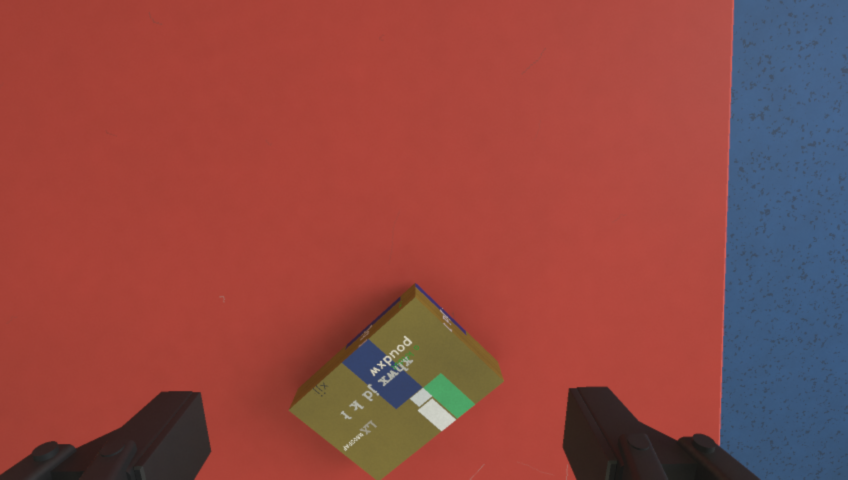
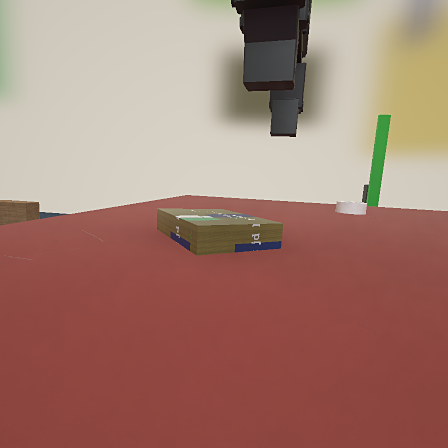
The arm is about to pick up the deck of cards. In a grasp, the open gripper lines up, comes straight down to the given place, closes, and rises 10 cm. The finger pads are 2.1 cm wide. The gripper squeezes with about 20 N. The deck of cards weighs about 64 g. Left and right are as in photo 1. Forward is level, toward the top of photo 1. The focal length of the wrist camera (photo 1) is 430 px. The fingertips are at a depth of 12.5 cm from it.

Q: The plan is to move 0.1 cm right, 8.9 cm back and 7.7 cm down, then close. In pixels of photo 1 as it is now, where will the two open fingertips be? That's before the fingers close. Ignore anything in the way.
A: [304, 463] and [503, 460]

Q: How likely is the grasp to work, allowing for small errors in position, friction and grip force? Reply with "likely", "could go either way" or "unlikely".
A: unlikely

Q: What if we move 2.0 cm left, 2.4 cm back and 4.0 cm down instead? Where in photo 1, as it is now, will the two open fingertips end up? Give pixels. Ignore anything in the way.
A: [212, 402] and [476, 399]
